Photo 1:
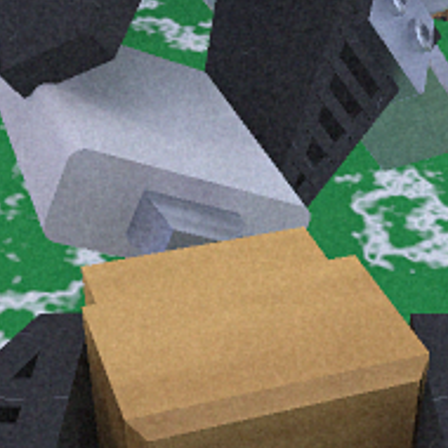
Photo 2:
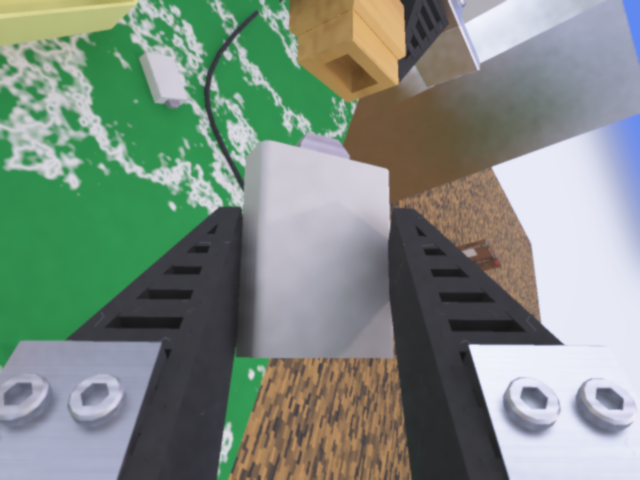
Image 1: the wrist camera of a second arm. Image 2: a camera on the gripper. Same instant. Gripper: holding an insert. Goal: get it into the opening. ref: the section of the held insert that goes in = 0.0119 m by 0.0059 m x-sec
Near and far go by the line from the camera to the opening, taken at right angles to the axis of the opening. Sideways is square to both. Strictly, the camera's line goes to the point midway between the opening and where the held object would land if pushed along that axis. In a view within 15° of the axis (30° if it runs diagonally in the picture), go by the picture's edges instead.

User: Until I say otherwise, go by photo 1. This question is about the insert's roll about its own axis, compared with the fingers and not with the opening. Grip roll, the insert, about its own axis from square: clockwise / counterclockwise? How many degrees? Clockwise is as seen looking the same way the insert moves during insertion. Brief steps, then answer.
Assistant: Across its leading end, its midline runs from (191, 265) to (204, 237)
Square in the fingers, that would run from (185, 262) to (211, 240)
So it's rolled about 28° clockwise
So: 28° clockwise
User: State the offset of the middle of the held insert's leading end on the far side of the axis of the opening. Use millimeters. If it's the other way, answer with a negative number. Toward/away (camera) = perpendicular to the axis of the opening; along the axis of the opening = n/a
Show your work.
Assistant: Photo 1: leading end at (198, 251), opening at (196, 310)
Photo 2: leading end at (319, 139), opening at (349, 74)
Let g be the gap along the axis, d the offset away from photo 1's camera, and s the offset to the right in photo 1
s ≈ 2.9 mm
In photo 1 it looks 5.6 mm out along the axis: 0.62 g - 0.78 d + 0.02 s = 5.6
In photo 2 it looks 13.1 mm out along the axis: 0.83 g + 0.1 d - 0.55 s = 13.1
Solving: g = 16.9 mm, d = 6.4 mm
So: 6.4
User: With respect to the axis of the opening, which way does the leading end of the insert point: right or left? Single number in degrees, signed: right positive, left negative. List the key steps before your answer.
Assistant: Leading end at (198, 251)
30 mm back along its center line: (131, 132)
If it were straight, that would be at (131, 132)
The difference has a component of 0.0 px left
At about 7.74 px/mm, that's 0.0 / 7.74 = 0.0 mm
Its back end leans asin(0.0 / 30) = 0° that way
So: 0
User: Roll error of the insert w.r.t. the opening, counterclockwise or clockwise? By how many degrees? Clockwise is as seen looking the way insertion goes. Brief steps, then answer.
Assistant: Across its leading end, its midline runs from (191, 265) to (204, 237)
Matched to the opening, that would run from (198, 265) to (197, 237)
So it's rolled about 25° counterclockwise
So: 25° counterclockwise
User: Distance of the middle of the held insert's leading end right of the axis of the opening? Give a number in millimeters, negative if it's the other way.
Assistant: 2.9
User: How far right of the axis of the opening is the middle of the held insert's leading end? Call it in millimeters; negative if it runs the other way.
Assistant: 2.9
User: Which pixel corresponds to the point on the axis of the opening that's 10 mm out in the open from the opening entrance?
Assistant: (168, 254)
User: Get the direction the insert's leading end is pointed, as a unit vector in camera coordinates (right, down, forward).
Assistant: [0.33, 0.60, -0.73]
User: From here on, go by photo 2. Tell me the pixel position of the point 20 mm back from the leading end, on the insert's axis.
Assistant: (318, 227)
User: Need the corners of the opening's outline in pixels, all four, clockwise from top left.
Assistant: (319, 66), (347, 53), (378, 83), (351, 93)
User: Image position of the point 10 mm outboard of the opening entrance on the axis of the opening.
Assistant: (350, 114)
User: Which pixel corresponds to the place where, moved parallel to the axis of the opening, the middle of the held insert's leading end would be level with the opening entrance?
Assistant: (320, 71)
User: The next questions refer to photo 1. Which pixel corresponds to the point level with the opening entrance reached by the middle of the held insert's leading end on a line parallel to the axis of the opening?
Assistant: (248, 340)
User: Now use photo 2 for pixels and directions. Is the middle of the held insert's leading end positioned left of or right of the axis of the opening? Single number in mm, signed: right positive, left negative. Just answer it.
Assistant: -6.8
